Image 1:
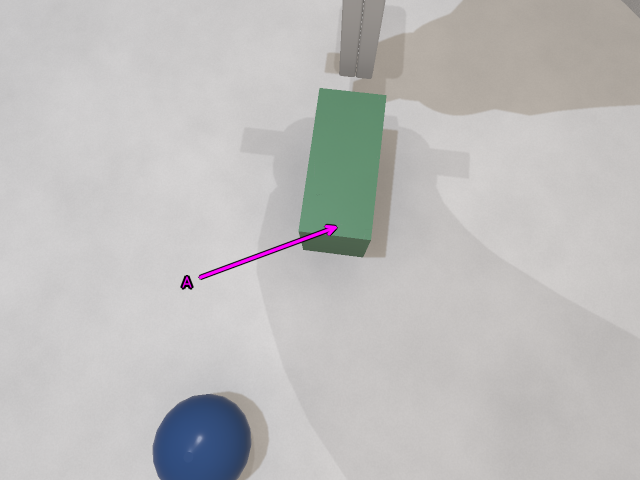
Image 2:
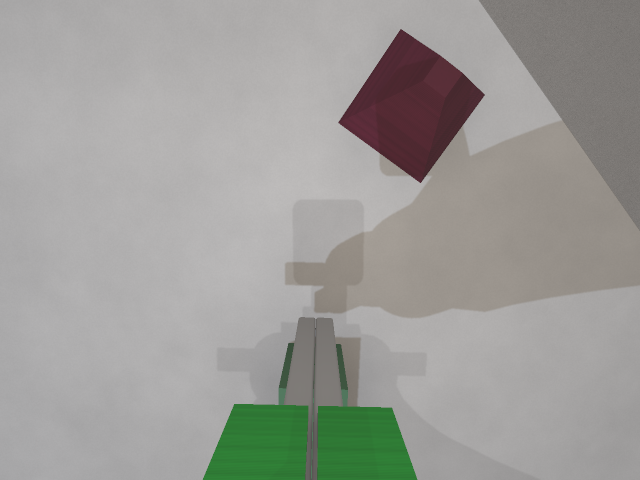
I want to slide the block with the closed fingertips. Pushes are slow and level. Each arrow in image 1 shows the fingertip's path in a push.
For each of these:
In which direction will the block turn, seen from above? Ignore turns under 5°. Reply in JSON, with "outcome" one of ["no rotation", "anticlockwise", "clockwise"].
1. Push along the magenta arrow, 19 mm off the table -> {"outcome": "anticlockwise"}
